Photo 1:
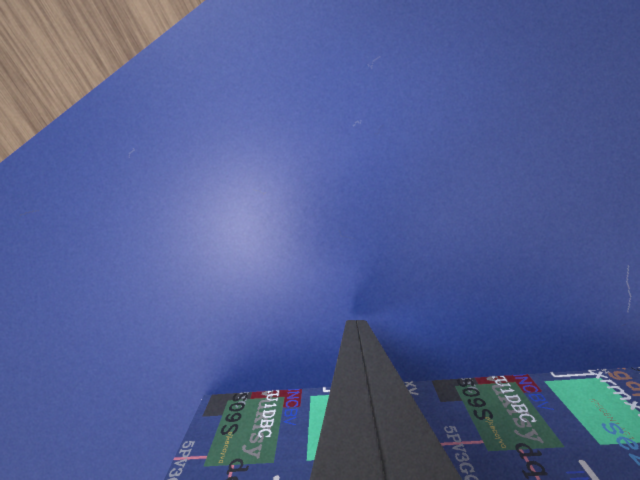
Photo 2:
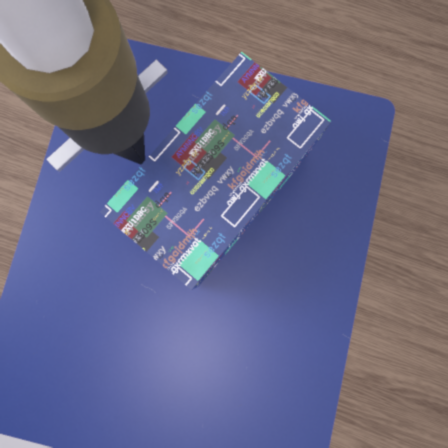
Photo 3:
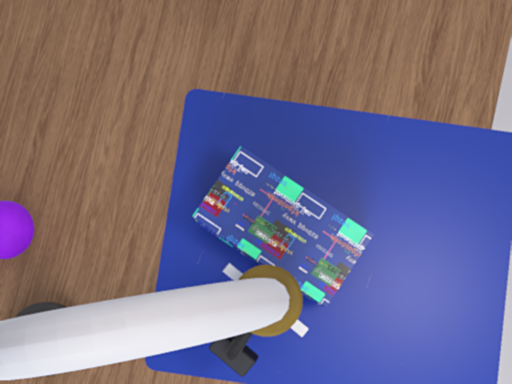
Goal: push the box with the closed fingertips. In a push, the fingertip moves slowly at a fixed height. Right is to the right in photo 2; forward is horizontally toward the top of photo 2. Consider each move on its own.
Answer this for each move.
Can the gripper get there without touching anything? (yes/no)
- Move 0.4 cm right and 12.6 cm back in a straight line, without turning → no
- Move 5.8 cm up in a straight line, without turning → yes
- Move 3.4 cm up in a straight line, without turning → yes
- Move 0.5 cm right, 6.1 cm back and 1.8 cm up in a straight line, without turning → no
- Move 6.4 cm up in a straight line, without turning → yes
